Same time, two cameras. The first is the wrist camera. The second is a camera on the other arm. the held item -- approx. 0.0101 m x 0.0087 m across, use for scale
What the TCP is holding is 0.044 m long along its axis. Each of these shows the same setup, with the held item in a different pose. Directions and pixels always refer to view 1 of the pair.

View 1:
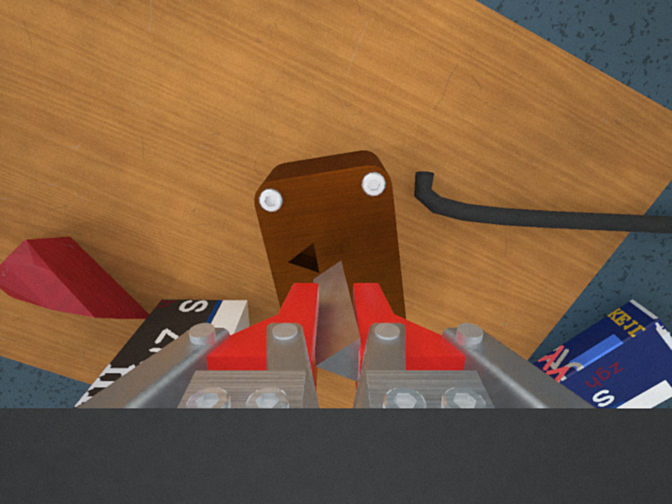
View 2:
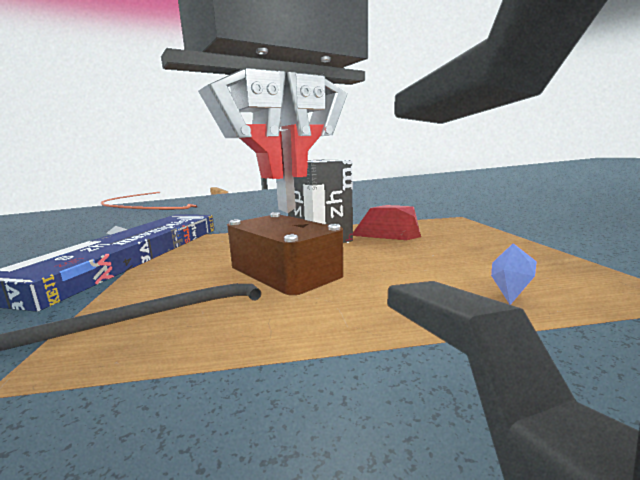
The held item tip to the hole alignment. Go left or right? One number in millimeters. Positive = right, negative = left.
-8
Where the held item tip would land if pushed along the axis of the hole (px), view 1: (332,262)
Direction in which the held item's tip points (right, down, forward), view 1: [-0.07, -0.30, 0.95]

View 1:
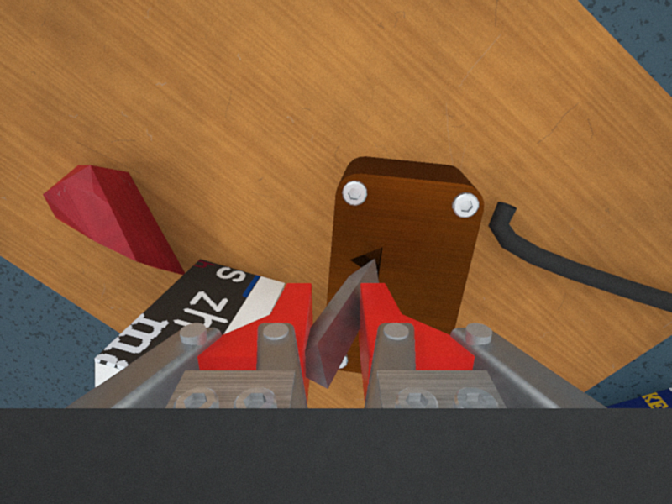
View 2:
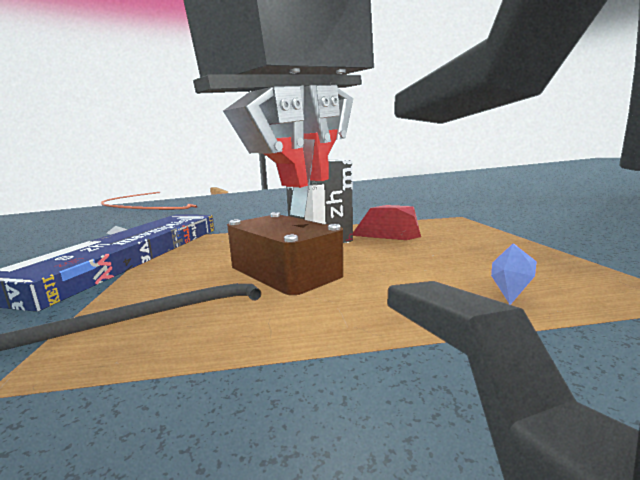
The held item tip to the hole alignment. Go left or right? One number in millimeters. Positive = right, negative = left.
0
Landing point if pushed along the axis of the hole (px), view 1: (368,266)
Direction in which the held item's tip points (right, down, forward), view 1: [0.33, -0.34, 0.88]

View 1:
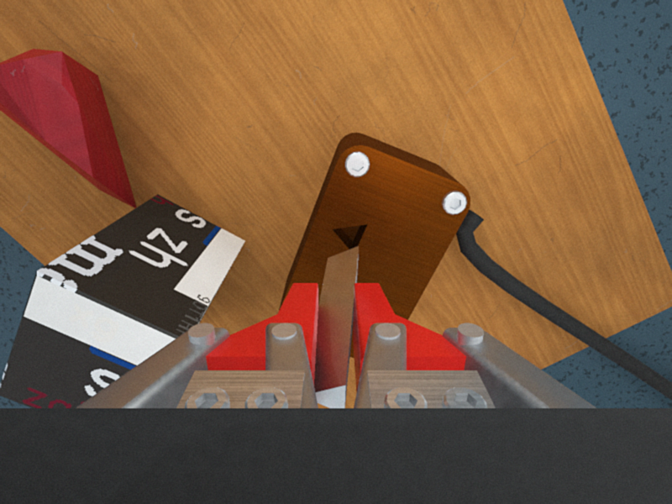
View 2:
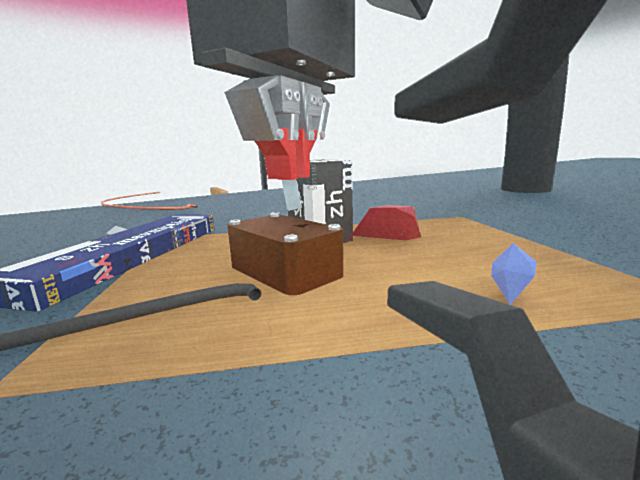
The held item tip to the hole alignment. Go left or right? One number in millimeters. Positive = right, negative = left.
+1
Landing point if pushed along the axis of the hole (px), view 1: (347,245)
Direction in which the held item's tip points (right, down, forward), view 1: [0.10, -0.60, 0.79]

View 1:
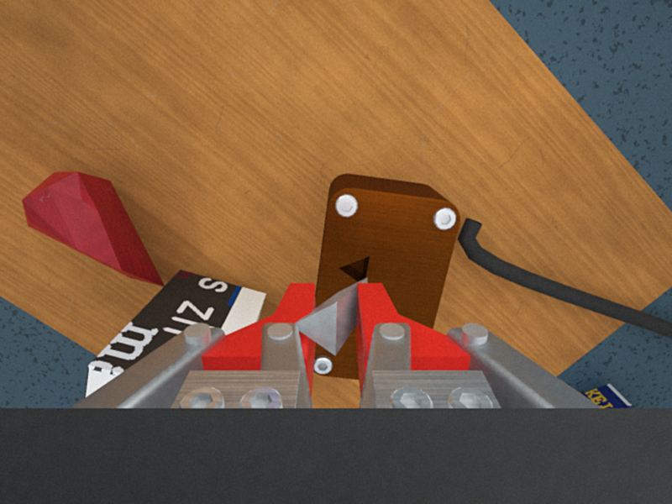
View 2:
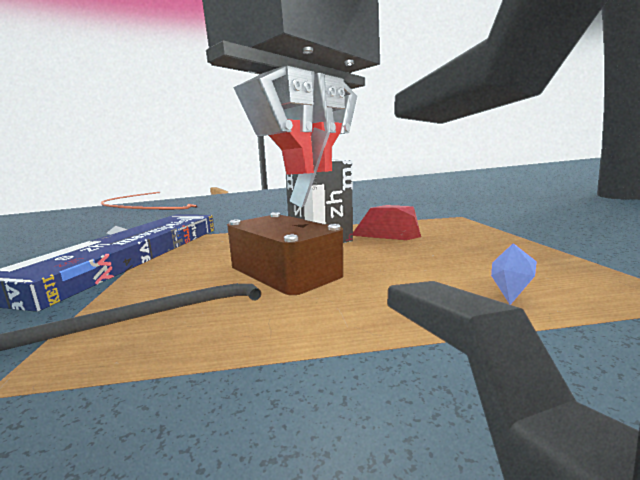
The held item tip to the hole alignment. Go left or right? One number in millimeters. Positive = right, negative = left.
+1
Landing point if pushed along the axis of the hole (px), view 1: (355,276)
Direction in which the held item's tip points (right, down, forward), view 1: [0.21, -0.04, 0.98]

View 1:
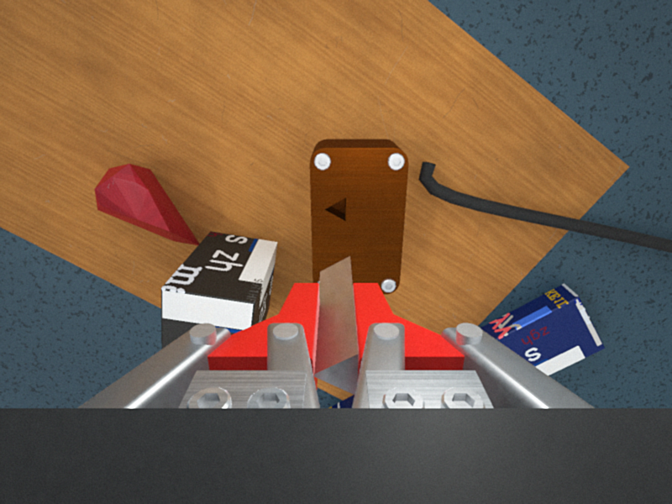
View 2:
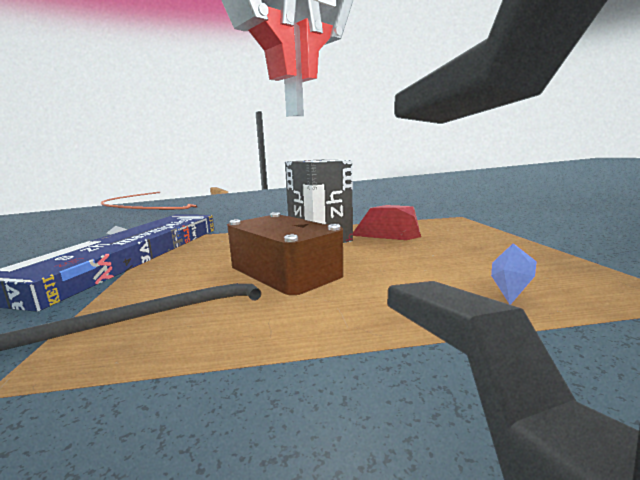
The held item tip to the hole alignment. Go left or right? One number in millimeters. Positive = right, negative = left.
0
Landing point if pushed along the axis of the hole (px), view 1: (338,209)
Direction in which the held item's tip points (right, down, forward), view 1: [0.00, -0.40, 0.92]

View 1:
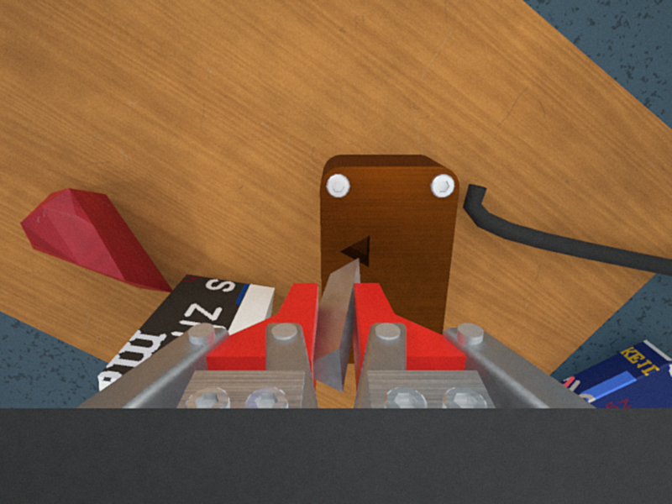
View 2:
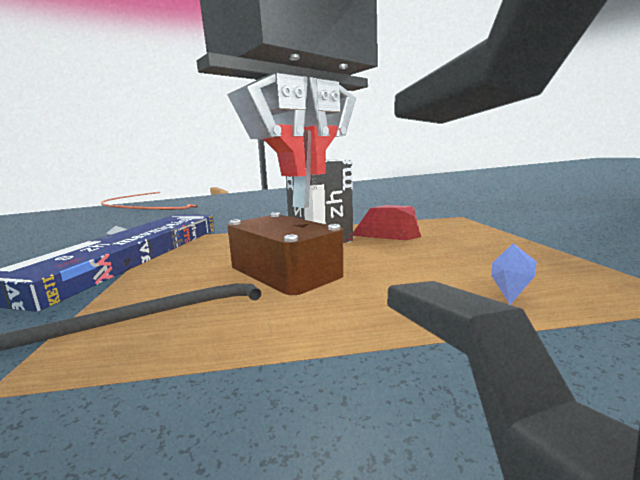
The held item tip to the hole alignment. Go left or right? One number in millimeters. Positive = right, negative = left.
+4
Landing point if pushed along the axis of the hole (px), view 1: (348,260)
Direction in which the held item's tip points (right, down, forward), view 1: [0.14, -0.36, 0.92]
